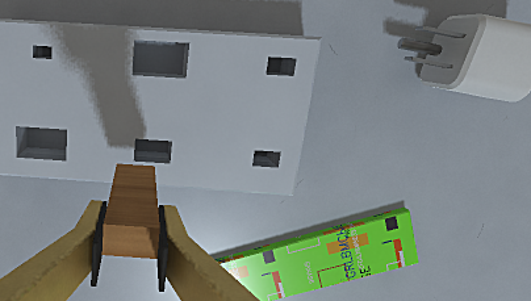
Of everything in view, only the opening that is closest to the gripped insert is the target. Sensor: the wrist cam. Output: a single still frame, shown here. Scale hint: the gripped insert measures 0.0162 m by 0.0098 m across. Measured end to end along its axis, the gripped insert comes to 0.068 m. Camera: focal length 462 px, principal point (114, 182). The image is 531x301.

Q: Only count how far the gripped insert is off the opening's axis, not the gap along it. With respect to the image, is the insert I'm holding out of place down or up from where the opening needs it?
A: down

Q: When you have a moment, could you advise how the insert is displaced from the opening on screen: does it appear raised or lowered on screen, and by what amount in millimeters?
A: Lowered, 6.3 mm

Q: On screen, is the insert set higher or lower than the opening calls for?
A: lower

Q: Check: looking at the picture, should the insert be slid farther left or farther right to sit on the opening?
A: Farther right

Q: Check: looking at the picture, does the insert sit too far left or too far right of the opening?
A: Too far left
